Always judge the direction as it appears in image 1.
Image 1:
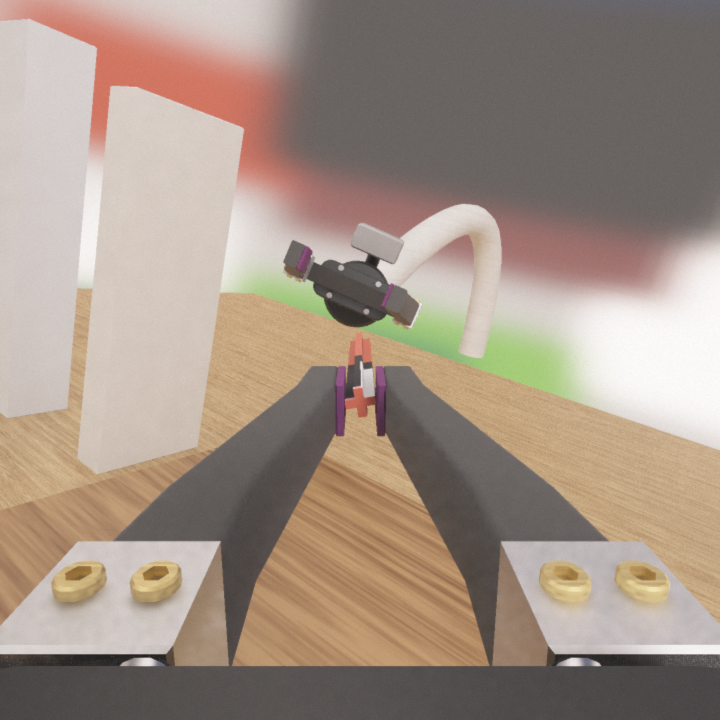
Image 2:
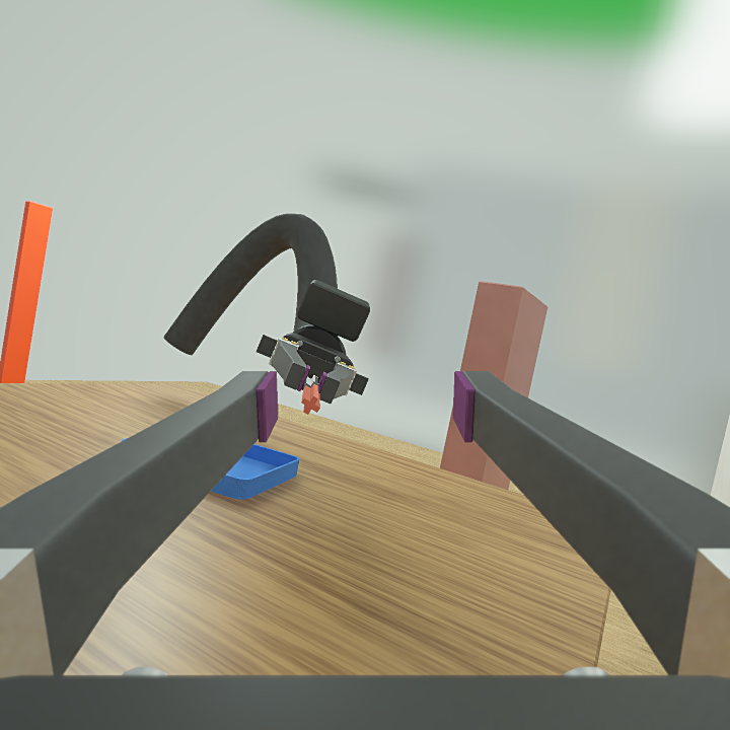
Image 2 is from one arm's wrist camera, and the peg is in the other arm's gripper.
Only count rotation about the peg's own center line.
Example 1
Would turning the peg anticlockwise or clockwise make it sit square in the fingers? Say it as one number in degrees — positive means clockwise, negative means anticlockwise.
+9.9
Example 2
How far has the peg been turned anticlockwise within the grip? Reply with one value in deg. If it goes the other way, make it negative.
+9.9
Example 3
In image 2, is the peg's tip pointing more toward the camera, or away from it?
toward
